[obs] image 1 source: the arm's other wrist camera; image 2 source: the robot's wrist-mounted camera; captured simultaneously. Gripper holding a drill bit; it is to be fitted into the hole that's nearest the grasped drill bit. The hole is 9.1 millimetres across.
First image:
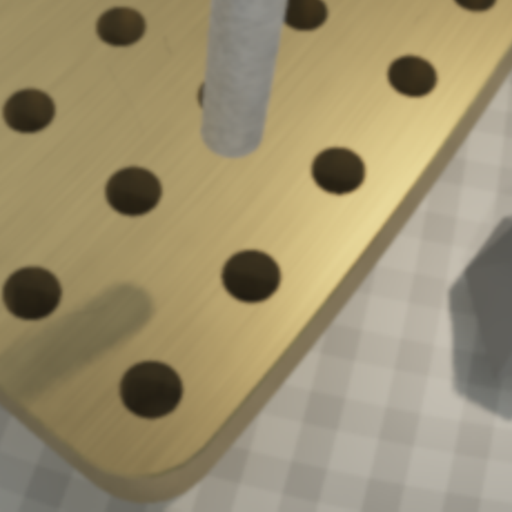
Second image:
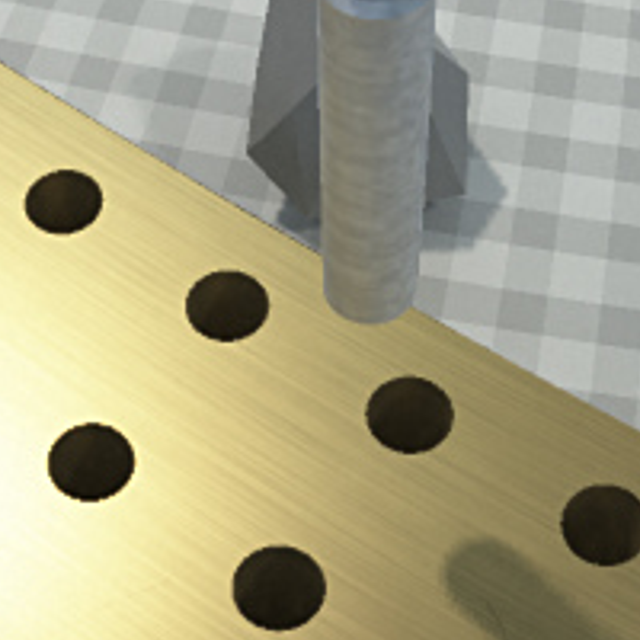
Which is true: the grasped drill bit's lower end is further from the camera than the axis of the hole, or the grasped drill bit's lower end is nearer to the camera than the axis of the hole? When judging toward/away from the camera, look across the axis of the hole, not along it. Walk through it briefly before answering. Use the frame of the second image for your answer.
The second image: bottom at (369, 290), hole at (409, 414)
The first image: bottom at (231, 134), hole at (251, 276)
Let g be the gap along the axis, d the offset away from the second image's camera, and s the offset to the right in the second image
s ≈ -5.0 mm
In the second image it looks 9.8 mm out along the axis: 0.44 g + 0.9 d + 0.03 s = 9.8
In the first image it looks -4.9 mm across the axis (right is positive): 1.0 d - 0.05 s = -4.9
Solving: g = 33.1 mm, d = -5.2 mm
Answer: nearer
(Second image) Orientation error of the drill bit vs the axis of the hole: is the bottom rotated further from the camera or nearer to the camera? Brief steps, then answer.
If it were straight, the drill bit would be seen about 31° from end-on
It's seen about 32° from end-on
Its upper end leans 32 - 31 = 1° further from the camera, so its bottom points nearer to the camera
Answer: nearer
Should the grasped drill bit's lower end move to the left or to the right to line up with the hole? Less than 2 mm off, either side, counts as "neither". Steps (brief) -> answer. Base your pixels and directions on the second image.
Bottom at (369, 290), hole at (409, 414)
Gap along the axis ≈ 33.1 mm
Pushed straight in, it lands at (355, 454)
Its miss has a component of 49.0 px to the left
Scale that way ≈ 9.84 px/mm
Offset = 49.0 / 9.84 = 5.0 mm
Answer: right
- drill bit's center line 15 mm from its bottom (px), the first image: (240, 65)
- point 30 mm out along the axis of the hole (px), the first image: (264, 187)
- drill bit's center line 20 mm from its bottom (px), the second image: (373, 141)
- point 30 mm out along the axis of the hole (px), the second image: (432, 263)
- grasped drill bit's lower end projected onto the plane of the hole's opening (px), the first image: (223, 240)
